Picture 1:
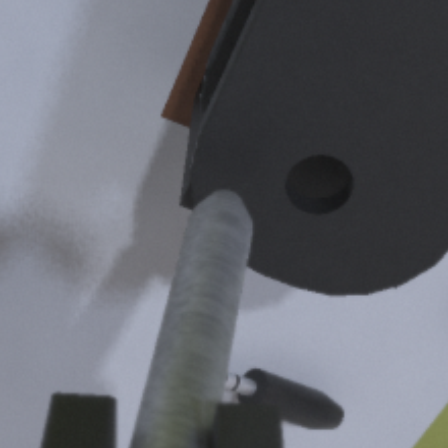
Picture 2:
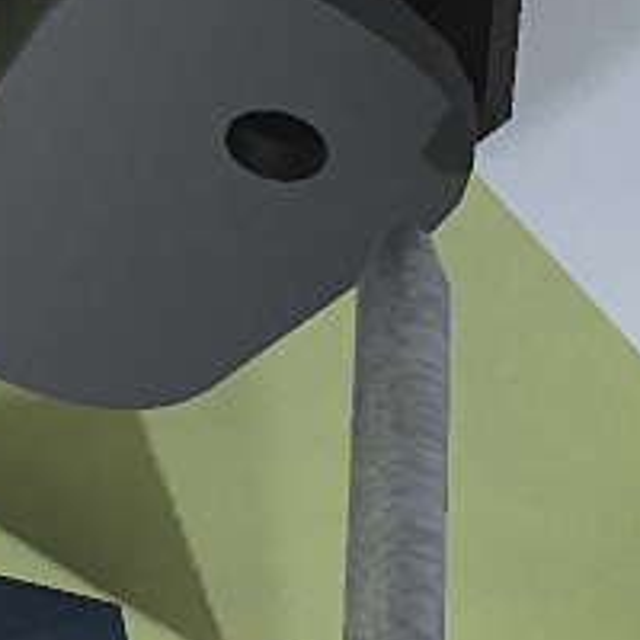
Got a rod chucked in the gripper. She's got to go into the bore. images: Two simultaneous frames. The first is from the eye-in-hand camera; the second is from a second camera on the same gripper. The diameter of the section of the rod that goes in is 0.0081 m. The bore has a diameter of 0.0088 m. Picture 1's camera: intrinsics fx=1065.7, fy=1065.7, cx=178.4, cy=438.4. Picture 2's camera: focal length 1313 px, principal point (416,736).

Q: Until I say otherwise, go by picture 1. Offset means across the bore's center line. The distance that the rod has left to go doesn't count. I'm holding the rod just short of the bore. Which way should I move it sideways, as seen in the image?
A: Right.
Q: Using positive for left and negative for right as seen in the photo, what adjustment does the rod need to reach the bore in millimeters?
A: -11.9 mm
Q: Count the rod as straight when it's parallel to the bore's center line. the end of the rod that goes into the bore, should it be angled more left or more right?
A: left
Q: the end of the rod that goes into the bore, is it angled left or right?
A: right
